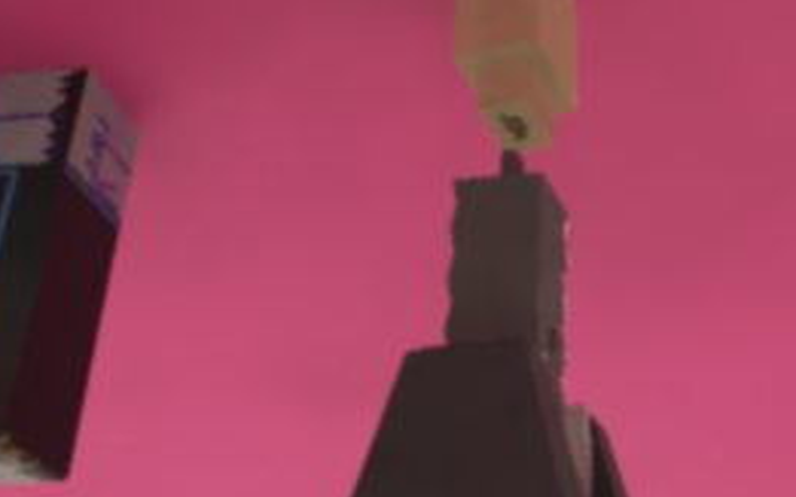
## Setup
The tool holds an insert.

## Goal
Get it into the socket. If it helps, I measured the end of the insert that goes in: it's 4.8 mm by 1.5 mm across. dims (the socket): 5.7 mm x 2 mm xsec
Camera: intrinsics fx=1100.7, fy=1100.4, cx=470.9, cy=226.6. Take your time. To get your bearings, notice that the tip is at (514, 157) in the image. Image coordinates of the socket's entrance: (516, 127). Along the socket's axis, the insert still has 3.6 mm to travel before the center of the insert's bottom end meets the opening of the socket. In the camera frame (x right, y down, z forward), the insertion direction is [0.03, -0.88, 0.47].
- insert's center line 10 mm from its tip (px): (510, 248)
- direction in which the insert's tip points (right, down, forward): [0.05, -0.93, 0.36]
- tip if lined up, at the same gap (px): (516, 157)
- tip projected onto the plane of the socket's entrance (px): (514, 128)
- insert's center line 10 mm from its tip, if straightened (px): (513, 243)
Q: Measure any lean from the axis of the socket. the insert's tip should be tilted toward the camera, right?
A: no
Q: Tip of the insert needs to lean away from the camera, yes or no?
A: Yes
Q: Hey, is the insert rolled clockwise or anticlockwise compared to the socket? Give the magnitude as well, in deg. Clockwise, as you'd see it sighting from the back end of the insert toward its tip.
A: Unclear from this view: somewhere between 26° clockwise and 3° anticlockwise. A closer look or another angle would help.
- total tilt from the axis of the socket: 7°
